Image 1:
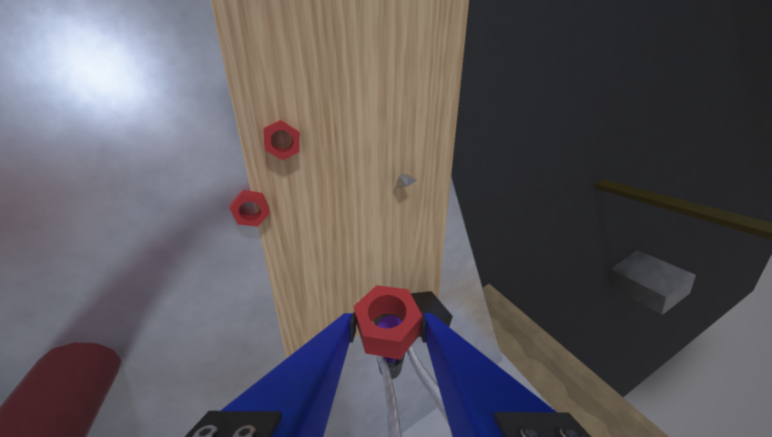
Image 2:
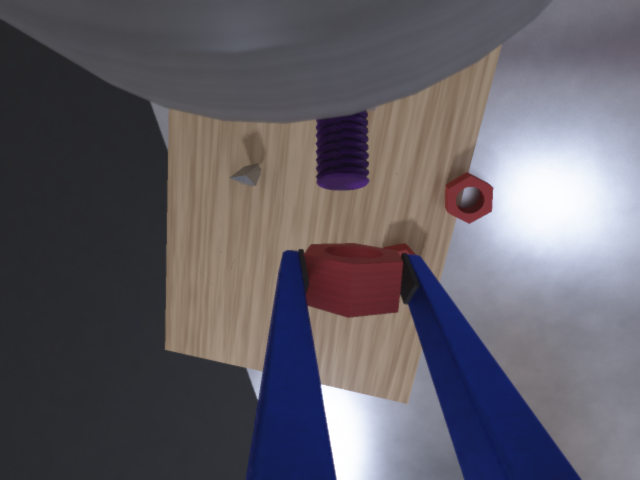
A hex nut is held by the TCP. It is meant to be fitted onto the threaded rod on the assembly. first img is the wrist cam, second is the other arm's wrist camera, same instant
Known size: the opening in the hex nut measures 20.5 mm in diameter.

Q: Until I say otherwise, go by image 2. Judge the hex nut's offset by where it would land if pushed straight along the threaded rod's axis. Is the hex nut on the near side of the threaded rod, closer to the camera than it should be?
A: Yes
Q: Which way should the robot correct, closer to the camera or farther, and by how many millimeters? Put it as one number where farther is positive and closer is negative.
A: +5 mm
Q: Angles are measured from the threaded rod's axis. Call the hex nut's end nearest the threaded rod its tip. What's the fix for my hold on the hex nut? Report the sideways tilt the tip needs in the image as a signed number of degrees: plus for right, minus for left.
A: -5°
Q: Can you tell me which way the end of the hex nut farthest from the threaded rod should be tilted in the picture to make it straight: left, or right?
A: Right
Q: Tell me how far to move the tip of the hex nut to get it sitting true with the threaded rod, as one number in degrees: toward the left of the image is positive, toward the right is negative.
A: 5°
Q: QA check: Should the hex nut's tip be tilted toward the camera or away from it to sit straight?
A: The tip should be tilted 18° away from the camera.
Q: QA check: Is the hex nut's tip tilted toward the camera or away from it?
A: The tip is tilted 18° toward the camera.
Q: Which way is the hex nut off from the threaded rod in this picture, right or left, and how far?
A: Right, 3 mm
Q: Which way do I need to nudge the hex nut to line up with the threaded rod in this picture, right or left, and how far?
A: Left, 3 mm
